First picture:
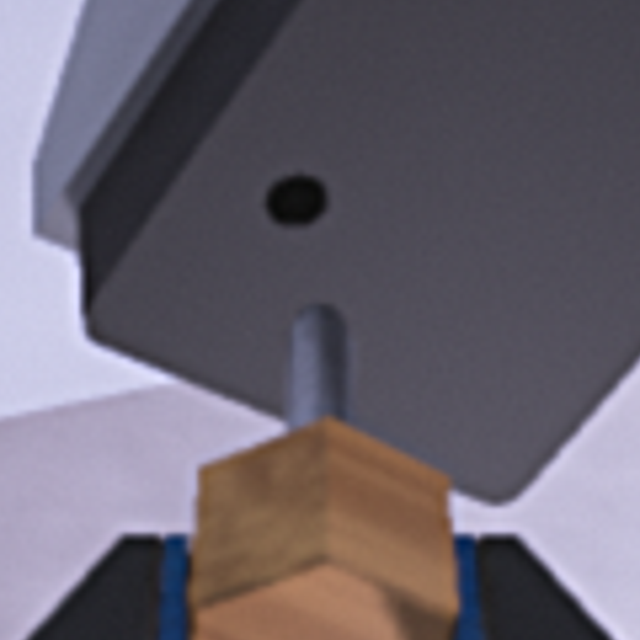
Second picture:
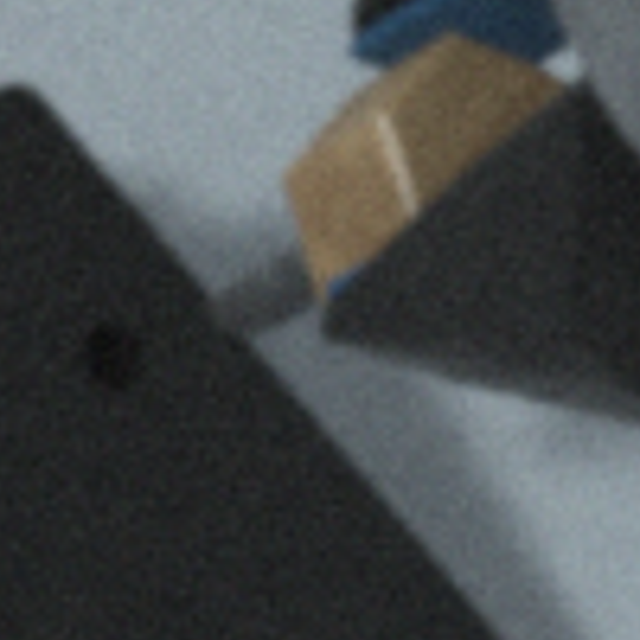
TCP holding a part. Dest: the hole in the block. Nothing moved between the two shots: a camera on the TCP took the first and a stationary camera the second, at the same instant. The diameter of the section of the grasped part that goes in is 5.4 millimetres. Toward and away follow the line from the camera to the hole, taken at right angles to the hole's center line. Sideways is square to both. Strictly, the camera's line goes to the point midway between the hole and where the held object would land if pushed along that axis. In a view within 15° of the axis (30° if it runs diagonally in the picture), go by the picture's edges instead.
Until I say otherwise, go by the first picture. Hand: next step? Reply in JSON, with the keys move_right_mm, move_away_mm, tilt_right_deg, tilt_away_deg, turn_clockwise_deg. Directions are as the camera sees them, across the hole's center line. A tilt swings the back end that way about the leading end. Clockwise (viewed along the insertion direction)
{"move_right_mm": 0.1, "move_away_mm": 0.6, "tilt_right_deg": 7, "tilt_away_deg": 1, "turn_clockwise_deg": 0}
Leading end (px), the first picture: [320, 321]
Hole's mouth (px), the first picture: [297, 201]
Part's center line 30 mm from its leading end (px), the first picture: [320, 587]
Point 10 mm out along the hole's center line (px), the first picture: [310, 269]
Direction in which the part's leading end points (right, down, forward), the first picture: [0.00, -0.63, 0.77]
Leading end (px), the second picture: [231, 315]
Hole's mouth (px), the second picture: [114, 357]
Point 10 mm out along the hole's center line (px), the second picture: [176, 333]
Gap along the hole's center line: 18 mm
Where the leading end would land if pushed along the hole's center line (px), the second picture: [120, 356]
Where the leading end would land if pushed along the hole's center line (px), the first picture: [295, 196]
